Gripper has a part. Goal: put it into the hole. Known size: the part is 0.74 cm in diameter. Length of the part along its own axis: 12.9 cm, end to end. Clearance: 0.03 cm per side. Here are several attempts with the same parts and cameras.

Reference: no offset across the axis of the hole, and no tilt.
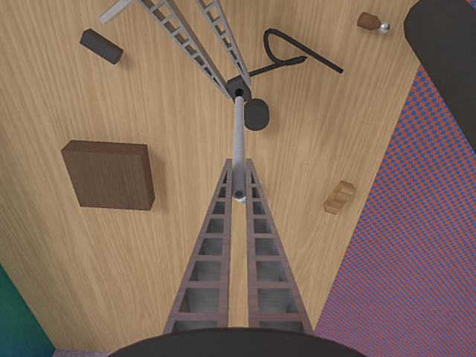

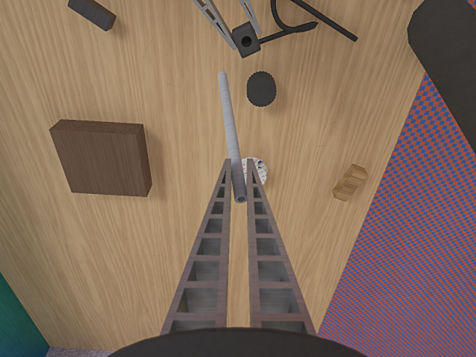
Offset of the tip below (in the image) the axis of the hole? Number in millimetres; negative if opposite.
+24
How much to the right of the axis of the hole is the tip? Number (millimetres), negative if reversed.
-19
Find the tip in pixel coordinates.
[222, 75]

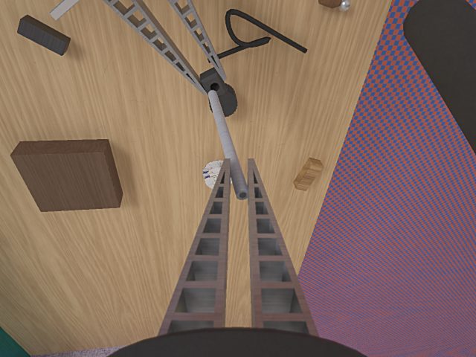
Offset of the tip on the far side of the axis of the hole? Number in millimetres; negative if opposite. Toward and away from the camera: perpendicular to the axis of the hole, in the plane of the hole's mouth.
+1
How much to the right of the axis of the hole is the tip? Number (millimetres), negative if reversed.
-3
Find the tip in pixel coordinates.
[212, 94]

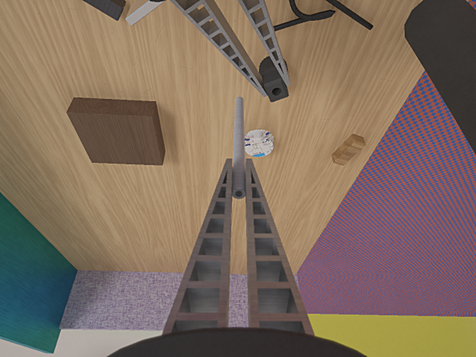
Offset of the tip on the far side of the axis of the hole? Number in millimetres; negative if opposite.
0
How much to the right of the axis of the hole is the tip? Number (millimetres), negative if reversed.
-33
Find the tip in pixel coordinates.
[239, 100]

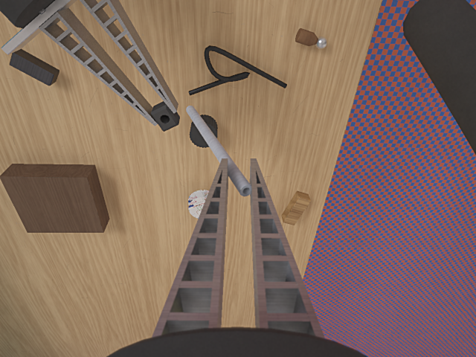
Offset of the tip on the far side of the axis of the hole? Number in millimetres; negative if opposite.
-17
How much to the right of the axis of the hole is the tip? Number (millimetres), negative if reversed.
+19
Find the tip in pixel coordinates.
[190, 109]
